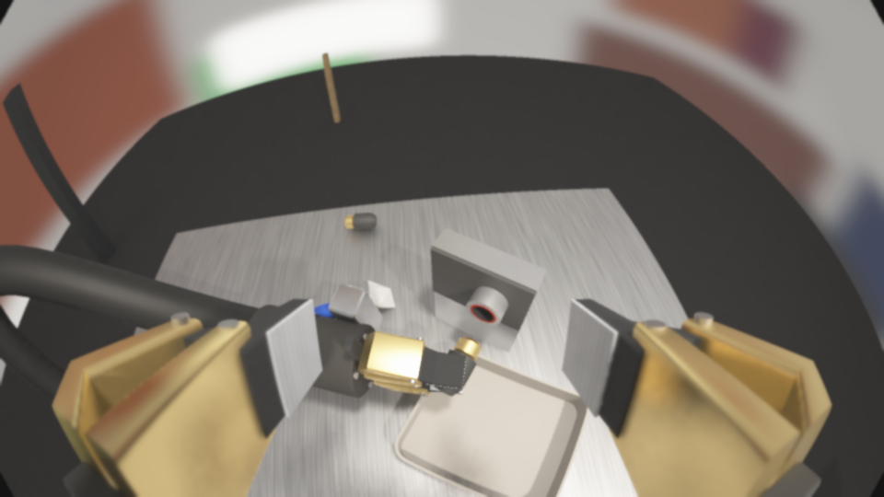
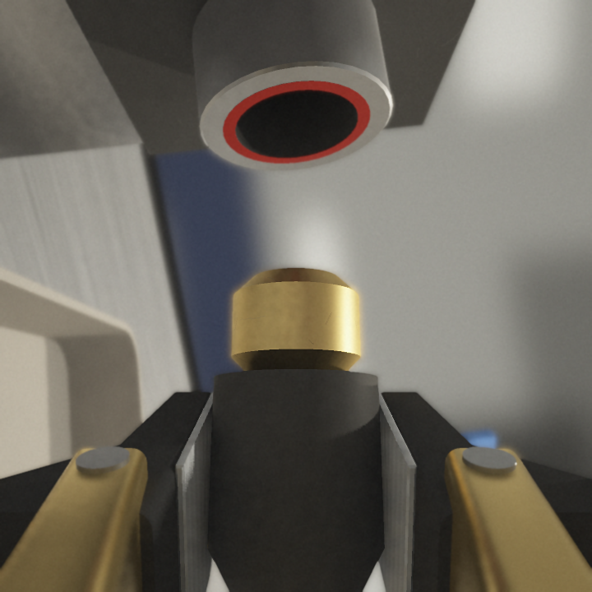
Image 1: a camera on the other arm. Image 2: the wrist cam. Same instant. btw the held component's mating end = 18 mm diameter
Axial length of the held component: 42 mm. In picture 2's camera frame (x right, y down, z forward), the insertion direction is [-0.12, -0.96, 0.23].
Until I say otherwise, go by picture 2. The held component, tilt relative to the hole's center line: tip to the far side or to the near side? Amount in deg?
Far side, 1 degree
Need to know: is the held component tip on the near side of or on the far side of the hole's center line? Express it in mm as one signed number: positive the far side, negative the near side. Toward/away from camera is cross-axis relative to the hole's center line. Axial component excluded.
2.4
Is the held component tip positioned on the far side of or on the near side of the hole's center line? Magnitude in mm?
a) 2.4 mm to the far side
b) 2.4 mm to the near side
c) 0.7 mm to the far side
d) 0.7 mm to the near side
a
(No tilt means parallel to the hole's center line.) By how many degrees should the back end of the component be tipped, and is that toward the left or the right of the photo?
7°, toward the right.
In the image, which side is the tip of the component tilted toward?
Right
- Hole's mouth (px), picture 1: [482, 314]
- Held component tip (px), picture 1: [472, 341]
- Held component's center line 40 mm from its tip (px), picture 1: [444, 388]
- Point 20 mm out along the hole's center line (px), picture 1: [470, 335]
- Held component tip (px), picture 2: [296, 279]
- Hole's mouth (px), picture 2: [296, 127]
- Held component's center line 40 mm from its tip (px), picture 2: [296, 585]
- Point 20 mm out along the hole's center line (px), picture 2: [314, 254]
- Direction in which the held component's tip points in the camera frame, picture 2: [0.00, -0.97, 0.24]
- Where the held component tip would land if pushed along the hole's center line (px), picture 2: [278, 138]
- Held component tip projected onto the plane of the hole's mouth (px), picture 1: [485, 317]
